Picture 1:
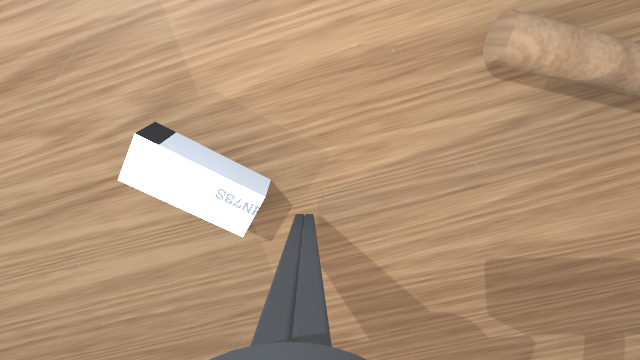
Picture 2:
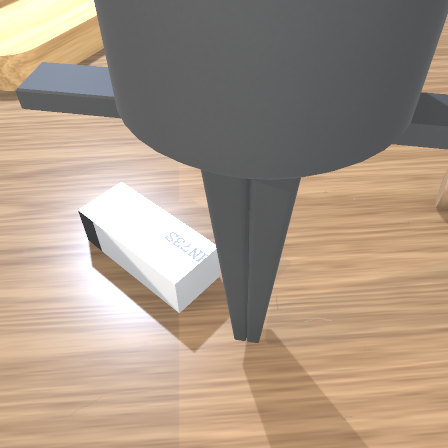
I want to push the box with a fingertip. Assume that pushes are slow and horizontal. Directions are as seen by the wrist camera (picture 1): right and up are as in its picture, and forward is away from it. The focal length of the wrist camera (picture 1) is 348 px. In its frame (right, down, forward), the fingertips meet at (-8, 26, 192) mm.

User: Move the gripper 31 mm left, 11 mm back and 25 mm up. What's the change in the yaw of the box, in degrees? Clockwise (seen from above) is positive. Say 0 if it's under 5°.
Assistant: -17
